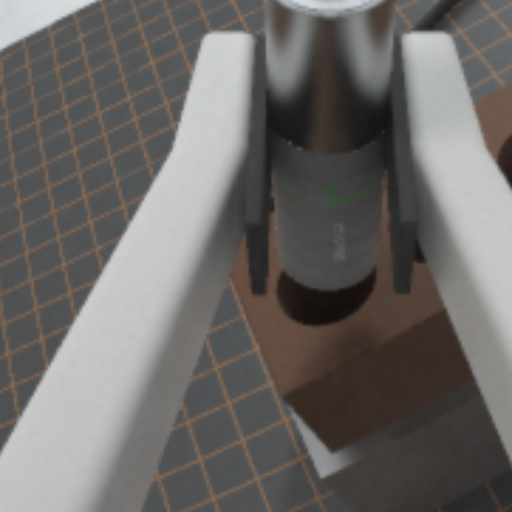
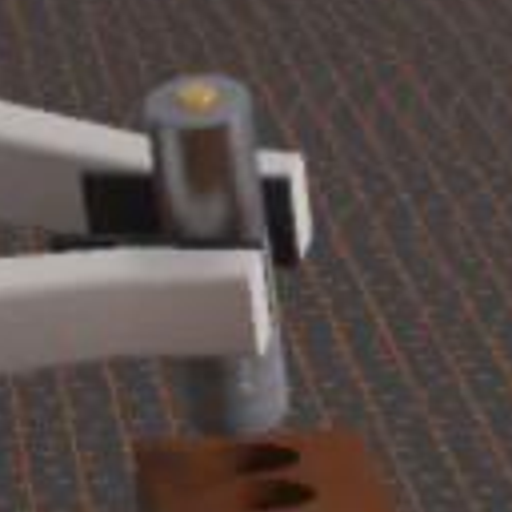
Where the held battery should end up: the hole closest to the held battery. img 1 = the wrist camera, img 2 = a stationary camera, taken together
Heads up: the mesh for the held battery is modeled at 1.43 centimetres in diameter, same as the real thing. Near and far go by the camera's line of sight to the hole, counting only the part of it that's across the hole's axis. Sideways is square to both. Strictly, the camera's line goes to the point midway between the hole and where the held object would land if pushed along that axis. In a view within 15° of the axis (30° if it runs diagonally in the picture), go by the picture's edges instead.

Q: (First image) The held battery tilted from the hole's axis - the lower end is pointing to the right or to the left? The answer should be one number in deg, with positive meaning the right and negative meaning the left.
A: -17

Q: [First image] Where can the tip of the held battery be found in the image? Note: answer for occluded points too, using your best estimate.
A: [327, 249]

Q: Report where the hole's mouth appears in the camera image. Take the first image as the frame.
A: [325, 280]

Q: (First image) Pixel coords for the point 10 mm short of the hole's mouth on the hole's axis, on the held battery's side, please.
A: [302, 243]

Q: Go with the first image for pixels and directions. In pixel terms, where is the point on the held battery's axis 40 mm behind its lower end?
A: [329, 40]

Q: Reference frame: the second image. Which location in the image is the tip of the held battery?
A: [237, 411]

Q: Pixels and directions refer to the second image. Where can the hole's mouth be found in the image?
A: [244, 457]

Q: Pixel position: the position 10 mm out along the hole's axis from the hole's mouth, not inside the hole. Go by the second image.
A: [242, 388]

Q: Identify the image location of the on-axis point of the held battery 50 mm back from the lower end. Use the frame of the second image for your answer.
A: [197, 99]

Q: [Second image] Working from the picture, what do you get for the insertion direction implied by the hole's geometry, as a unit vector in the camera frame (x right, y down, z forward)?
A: [0.04, 0.97, 0.25]

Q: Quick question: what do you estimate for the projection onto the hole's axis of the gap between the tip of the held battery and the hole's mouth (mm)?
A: 7.5 mm

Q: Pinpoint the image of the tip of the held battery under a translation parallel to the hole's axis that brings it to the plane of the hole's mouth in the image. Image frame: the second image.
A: [239, 463]

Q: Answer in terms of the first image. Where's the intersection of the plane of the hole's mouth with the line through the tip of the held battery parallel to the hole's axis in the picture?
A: [344, 277]

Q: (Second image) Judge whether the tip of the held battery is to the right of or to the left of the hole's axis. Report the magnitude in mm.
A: Left, 0.8 mm
